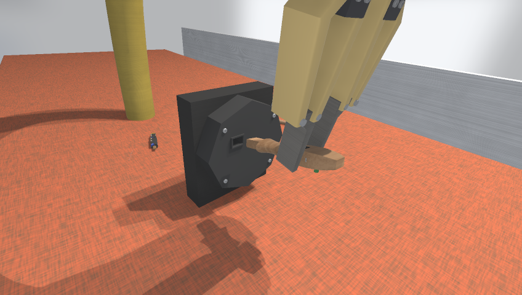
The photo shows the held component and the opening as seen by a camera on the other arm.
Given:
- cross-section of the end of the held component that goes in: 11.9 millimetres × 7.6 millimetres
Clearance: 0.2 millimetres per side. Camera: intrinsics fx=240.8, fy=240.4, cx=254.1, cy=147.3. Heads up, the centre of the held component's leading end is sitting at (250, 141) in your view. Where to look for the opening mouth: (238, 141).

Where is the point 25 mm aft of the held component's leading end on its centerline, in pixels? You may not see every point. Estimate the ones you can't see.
(270, 146)

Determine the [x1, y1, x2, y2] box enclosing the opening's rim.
[233, 136, 243, 147]

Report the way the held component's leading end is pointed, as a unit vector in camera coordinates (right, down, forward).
[-0.72, -0.19, 0.67]

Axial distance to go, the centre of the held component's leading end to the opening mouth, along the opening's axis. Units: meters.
0.012 m

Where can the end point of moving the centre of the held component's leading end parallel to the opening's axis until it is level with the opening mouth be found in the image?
(241, 137)

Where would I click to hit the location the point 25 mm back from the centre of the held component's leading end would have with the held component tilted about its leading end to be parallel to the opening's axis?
(269, 152)

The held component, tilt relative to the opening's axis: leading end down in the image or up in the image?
Down

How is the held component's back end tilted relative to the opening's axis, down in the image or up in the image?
Up

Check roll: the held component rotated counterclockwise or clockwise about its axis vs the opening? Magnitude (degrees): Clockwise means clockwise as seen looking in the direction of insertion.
Can't tell exactly from this view: somewhere between 27.0° clockwise and 1.0° counterclockwise. A closer look or another angle would help.

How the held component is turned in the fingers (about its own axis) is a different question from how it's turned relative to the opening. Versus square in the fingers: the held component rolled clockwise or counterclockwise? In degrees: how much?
Can't tell exactly from this view: somewhere between 21.0° clockwise and 7.0° counterclockwise. A closer look or another angle would help.

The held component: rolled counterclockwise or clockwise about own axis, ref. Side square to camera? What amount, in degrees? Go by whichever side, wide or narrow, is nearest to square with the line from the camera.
Unclear from this view: somewhere between 6.0° counterclockwise and 34.0° counterclockwise. A closer look or another angle would help.
